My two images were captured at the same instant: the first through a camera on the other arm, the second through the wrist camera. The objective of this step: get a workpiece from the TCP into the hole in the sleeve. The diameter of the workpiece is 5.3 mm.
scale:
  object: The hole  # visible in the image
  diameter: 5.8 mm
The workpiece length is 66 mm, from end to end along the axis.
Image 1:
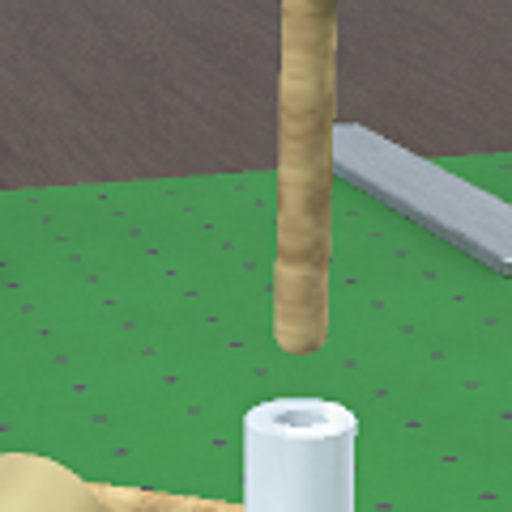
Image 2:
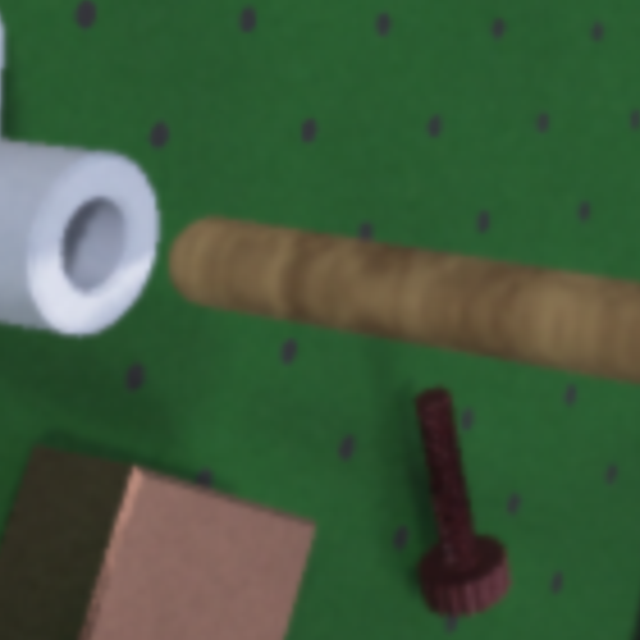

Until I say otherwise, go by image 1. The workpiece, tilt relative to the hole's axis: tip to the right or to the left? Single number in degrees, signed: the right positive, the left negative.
-1
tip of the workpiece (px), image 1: (300, 354)
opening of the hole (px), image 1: (299, 415)
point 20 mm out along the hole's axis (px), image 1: (301, 229)
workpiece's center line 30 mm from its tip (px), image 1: (308, 66)
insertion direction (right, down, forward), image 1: [0.03, 0.95, 0.31]
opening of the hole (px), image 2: (99, 243)
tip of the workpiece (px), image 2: (180, 256)
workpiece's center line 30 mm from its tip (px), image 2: (592, 325)
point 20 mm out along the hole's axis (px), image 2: (350, 280)
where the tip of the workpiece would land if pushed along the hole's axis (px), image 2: (99, 244)
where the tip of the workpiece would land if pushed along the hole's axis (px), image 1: (299, 416)
